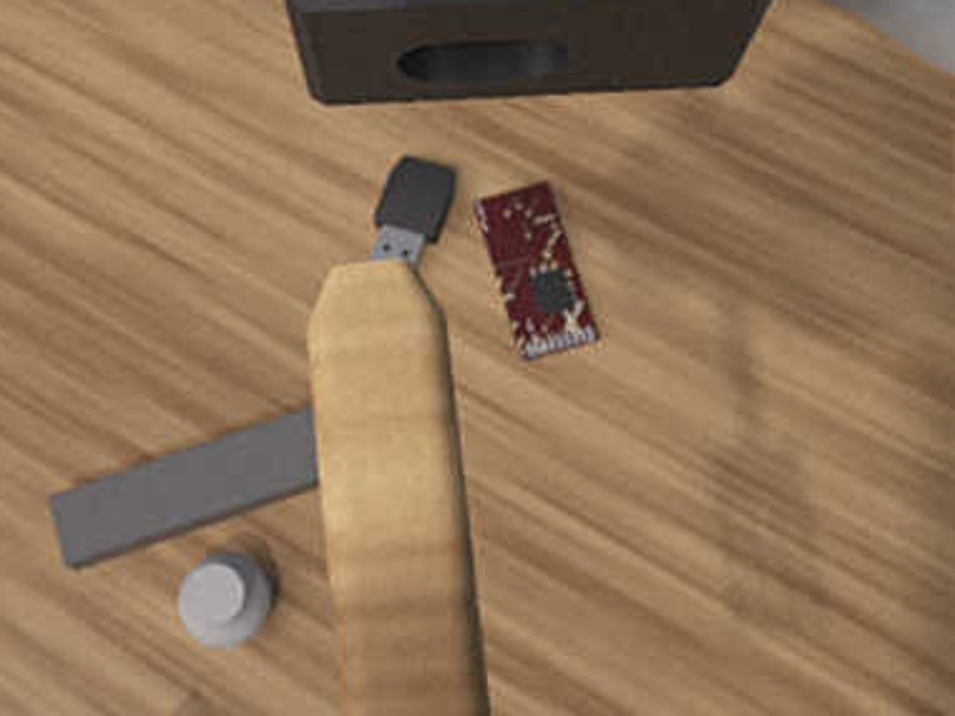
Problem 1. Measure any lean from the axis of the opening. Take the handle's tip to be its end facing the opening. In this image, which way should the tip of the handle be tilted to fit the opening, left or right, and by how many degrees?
Right, 4 degrees

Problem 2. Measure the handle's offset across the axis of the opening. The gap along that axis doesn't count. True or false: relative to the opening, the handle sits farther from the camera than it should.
True

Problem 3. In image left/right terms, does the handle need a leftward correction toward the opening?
No
